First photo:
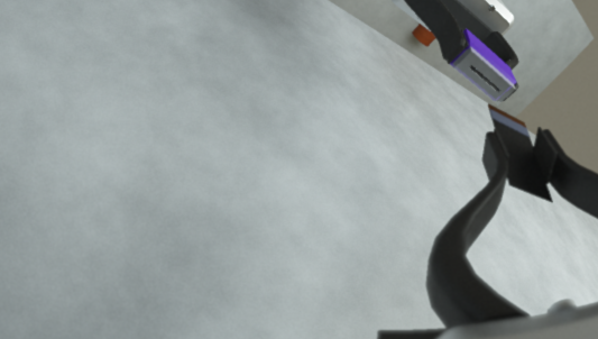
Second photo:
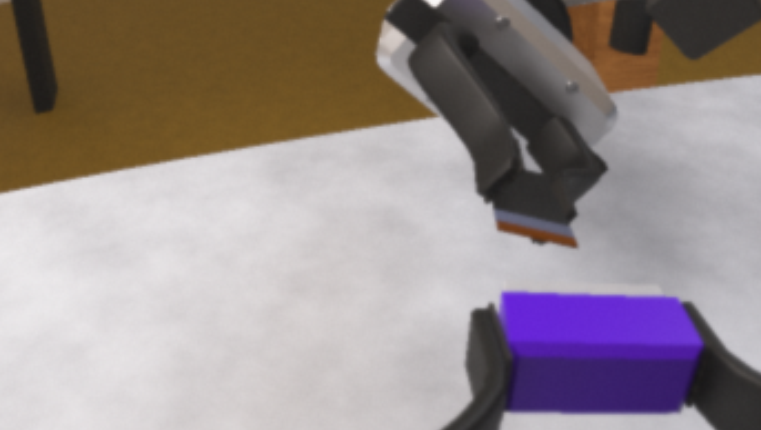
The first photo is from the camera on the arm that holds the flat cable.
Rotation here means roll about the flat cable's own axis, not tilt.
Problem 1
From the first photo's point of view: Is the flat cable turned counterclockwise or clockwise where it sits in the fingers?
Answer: Clockwise
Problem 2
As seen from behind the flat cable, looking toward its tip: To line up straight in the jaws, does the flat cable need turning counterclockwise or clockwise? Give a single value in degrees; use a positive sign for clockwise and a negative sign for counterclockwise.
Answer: -28
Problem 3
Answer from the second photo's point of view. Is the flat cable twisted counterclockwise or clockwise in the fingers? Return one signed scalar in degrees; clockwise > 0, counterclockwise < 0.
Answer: -28
